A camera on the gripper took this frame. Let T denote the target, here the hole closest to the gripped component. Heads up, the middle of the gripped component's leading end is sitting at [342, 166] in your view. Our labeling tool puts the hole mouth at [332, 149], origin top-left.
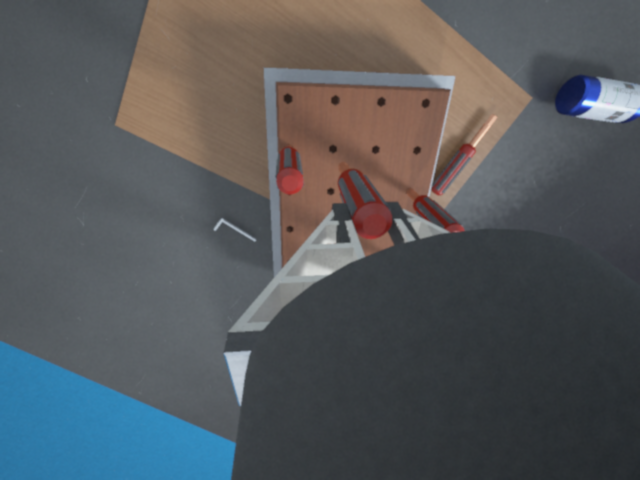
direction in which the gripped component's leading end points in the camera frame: [-0.08, -0.45, 0.89]
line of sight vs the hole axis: 15°
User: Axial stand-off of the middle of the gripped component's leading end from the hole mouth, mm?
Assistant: Hard to tell at this size: probably 39 to 64 mm. A closer look would settle it.
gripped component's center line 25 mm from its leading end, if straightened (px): [350, 178]
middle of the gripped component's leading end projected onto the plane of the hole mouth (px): [331, 147]
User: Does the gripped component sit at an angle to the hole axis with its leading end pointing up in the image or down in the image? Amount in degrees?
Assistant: down, 2°
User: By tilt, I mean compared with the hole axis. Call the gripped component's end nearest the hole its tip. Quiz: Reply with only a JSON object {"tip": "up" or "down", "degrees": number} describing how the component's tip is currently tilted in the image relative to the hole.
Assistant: {"tip": "down", "degrees": 2}
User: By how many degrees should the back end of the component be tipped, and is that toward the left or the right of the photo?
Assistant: 2°, toward the right.
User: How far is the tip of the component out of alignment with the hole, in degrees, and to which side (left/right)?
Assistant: 2 degrees, right
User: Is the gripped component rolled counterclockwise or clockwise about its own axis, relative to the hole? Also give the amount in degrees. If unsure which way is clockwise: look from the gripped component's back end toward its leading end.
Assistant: Hard to tell from this view: probably between 7° clockwise and 21° counterclockwise. A closer look or another angle would help.
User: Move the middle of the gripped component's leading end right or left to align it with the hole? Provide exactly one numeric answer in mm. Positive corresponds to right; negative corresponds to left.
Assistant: 0.9
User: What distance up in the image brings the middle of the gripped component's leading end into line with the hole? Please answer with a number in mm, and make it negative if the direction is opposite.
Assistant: -1.3
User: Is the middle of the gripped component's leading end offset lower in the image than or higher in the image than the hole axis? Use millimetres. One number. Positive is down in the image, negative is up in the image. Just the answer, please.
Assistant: -1.3
